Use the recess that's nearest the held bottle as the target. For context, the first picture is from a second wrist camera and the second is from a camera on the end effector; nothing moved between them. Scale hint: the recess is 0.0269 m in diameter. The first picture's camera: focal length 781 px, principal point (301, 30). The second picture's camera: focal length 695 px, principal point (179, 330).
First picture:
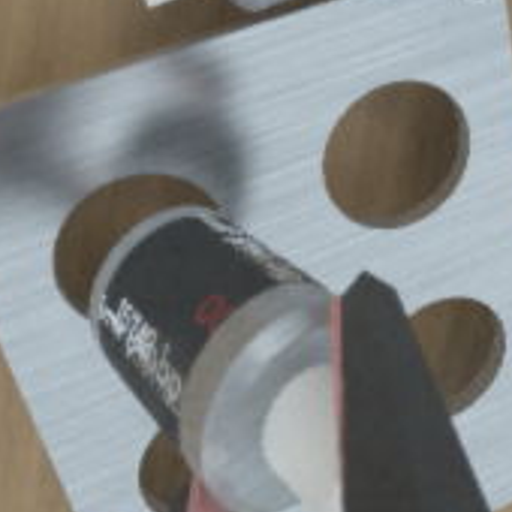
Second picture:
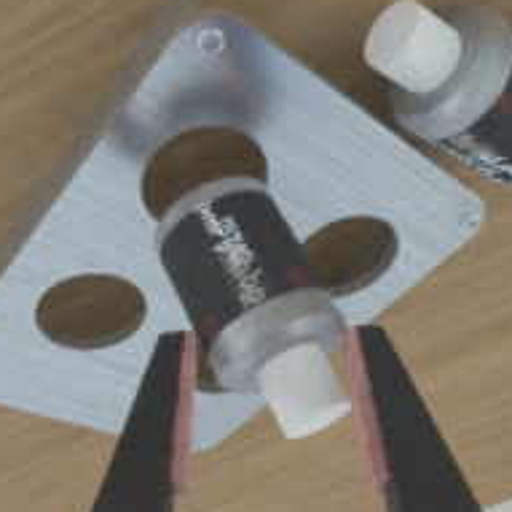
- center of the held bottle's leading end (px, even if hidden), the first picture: (167, 284)
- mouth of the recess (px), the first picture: (143, 253)
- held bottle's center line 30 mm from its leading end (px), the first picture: (279, 390)
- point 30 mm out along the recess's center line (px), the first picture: (172, 383)
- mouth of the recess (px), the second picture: (205, 183)
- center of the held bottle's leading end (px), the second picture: (208, 215)
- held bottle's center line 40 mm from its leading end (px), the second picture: (298, 382)
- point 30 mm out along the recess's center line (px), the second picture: (236, 287)
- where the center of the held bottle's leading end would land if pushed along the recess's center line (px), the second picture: (203, 198)
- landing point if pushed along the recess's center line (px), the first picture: (162, 265)
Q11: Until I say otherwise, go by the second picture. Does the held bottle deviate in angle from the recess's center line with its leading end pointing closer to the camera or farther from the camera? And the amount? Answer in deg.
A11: closer, 16 degrees
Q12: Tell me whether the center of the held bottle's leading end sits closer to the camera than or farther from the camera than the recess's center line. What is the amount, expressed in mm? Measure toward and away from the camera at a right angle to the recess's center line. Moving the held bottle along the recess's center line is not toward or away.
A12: farther, 4 mm
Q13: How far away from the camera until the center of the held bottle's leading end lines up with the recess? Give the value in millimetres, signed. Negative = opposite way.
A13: -4
